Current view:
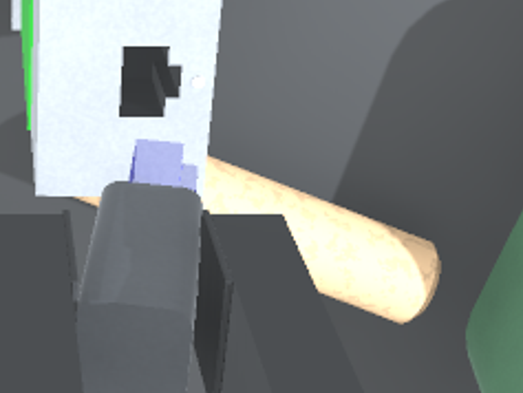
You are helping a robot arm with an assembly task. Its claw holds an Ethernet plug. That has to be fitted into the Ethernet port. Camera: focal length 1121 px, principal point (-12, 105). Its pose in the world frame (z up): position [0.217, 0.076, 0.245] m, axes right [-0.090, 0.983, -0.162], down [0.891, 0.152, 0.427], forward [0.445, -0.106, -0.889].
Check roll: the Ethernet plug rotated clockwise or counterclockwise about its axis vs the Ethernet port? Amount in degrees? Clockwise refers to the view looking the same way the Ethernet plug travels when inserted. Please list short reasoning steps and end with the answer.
Across its leading end, its midline runs from (126, 172) to (188, 179)
Matched to the Ethernet port, that would run from (126, 172) to (188, 179)
So it's rolled about 0°
Answer: 0°
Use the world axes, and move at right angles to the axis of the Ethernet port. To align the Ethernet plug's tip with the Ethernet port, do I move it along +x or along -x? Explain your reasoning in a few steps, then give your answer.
Move right ≈ 1.9 mm, along [-0.39, 0.91, -0.15]
Move farther from the camera ≈ -4.1 mm, along [0.92, 0.39, -0.05]
x: 1.9 × -0.39 + -4.1 × 0.92 = -4.5 mm
Answer: -x
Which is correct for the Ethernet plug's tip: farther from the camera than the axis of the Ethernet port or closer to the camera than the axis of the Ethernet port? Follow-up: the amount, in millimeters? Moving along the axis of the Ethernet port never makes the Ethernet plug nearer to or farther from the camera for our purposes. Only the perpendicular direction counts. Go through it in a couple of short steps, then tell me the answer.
Leading end at (157, 175), Ethernet port at (143, 81)
Gap along the axis ≈ 22.5 mm
Pushed straight in, it lands at (138, 107)
Its miss has a component of 23.0 px farther from the camera
Scale that way ≈ 5.63 px/mm
Offset = 23.0 / 5.63 = 4.1 mm
Answer: 4.1 mm farther
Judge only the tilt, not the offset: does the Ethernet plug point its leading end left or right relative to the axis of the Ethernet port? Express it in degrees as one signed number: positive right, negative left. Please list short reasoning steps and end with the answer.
Leading end at (157, 175)
30 mm back along its center line: (139, 300)
If it were straight, that would be at (191, 300)
The difference has a component of 50.2 px left
At about 8.48 px/mm, that's 50.2 / 8.48 = 5.9 mm
Its rear end leans asin(5.9 / 30) = 11° that way, so its leading end points right
Answer: 11
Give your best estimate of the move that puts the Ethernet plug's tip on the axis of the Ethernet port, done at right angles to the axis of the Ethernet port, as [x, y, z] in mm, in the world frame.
[-4.5, 0.2, -0.1]
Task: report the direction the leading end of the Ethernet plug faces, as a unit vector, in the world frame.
[-0.02, 0.04, -1.00]
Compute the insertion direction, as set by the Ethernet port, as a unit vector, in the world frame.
[0.01, -0.16, -0.99]
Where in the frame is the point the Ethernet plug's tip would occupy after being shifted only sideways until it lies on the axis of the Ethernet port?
(163, 148)
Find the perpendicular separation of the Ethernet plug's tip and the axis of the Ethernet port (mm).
4.5
